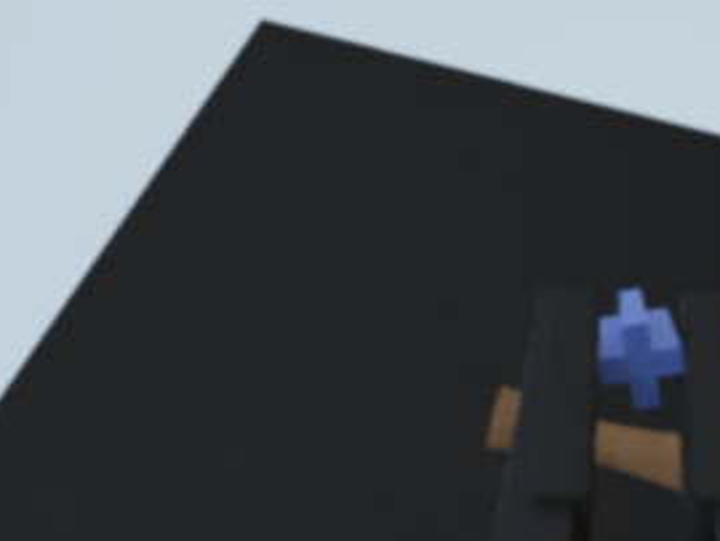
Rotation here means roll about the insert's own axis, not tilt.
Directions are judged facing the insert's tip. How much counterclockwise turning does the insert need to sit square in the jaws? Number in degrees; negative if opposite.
10
